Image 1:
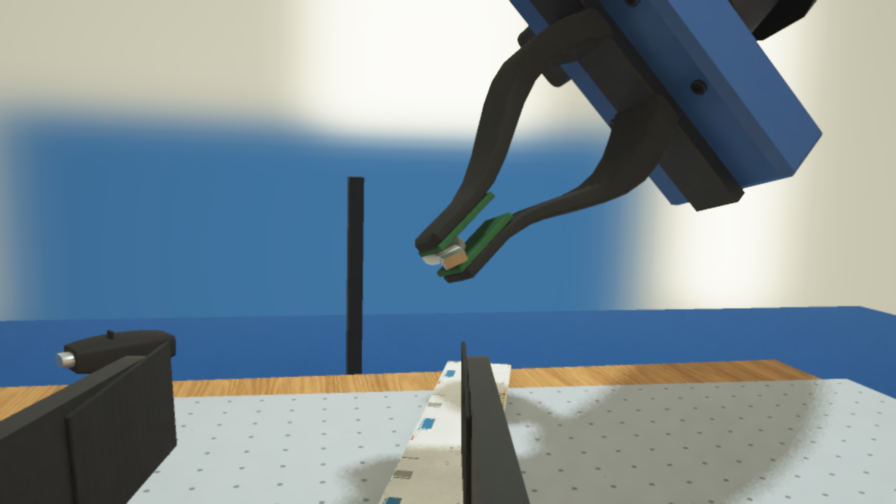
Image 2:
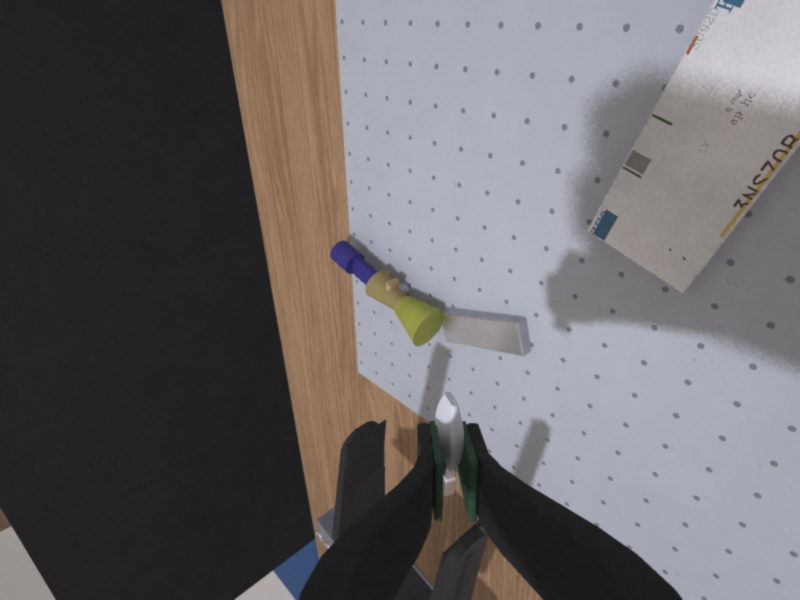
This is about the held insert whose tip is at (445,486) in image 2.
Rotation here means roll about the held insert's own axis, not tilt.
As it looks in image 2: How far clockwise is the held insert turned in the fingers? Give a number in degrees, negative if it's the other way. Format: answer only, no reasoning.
-18
